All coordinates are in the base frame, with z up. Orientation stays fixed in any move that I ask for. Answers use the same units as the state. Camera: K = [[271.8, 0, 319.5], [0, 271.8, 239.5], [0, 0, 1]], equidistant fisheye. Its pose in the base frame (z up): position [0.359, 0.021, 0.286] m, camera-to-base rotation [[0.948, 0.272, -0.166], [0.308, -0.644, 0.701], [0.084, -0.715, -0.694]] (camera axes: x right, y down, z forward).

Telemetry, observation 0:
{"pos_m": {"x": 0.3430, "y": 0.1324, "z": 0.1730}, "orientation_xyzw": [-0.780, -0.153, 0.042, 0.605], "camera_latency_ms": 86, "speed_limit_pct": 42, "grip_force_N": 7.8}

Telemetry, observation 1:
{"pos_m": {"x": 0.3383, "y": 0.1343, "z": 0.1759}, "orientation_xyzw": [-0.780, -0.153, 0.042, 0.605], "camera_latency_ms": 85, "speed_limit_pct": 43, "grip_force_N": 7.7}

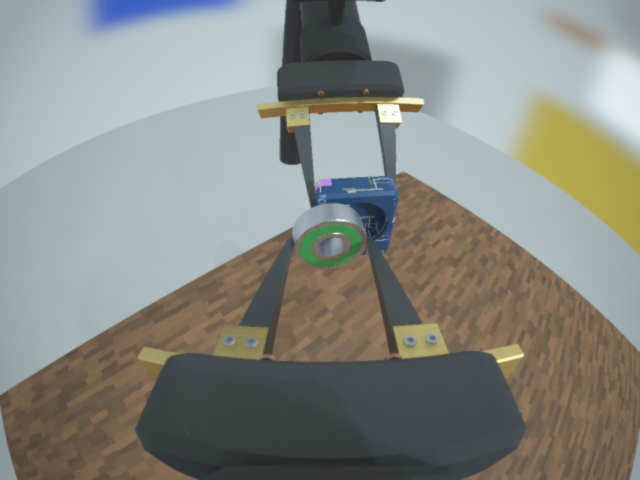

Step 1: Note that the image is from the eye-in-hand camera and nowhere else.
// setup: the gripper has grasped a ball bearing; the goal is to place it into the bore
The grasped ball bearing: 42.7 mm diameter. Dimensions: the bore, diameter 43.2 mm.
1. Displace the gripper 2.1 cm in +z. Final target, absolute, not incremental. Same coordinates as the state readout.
{"x": 0.3383, "y": 0.1343, "z": 0.1969}
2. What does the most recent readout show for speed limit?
43%
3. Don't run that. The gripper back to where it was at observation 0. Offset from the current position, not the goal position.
{"x": 0.0047, "y": -0.0019, "z": -0.0029}
